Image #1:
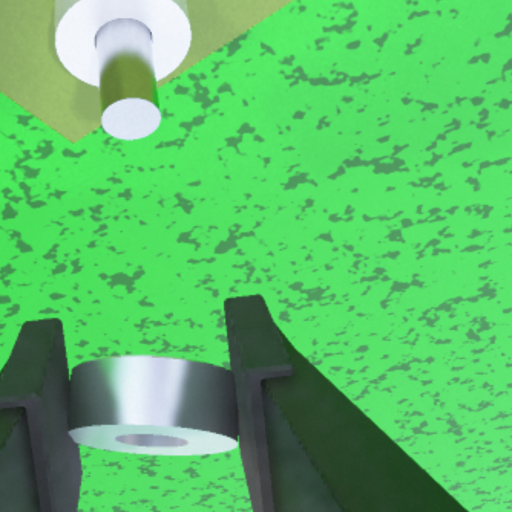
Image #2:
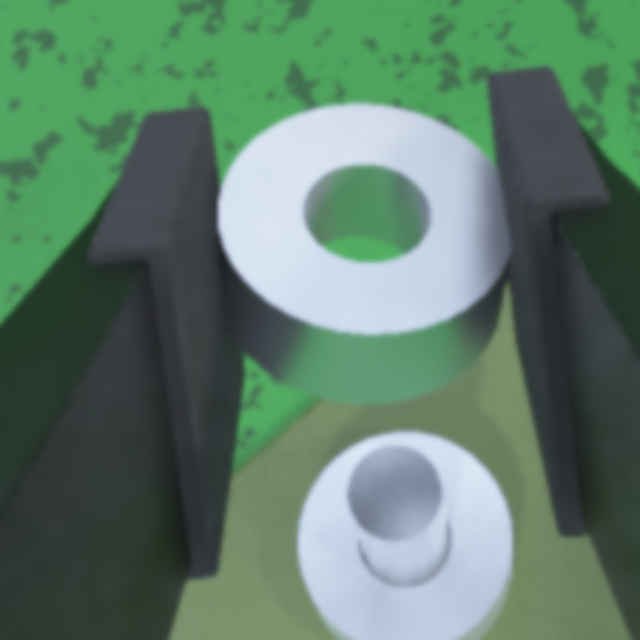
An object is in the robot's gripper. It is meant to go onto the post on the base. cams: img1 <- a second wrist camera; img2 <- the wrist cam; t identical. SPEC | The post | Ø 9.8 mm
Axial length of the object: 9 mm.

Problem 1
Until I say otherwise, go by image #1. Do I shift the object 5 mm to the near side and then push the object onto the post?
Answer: Not yet. Tilt the object's rear end 8° right and 18° to the near side, pivoting on its leading end. Then make that move, and push it straight on.
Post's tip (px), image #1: (131, 119)
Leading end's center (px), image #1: (155, 375)
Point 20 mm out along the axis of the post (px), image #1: (140, 213)
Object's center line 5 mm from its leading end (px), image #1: (153, 410)
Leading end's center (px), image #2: (360, 285)
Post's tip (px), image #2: (394, 492)
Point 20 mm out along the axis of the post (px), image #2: (382, 435)
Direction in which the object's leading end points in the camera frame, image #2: [-0.06, 0.76, 0.64]
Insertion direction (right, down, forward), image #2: [0.08, 0.53, 0.85]
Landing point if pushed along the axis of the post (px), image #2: (393, 445)
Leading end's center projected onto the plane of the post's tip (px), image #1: (132, 139)
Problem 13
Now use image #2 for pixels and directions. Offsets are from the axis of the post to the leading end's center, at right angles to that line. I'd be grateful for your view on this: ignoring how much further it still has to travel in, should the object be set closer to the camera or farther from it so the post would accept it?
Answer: closer
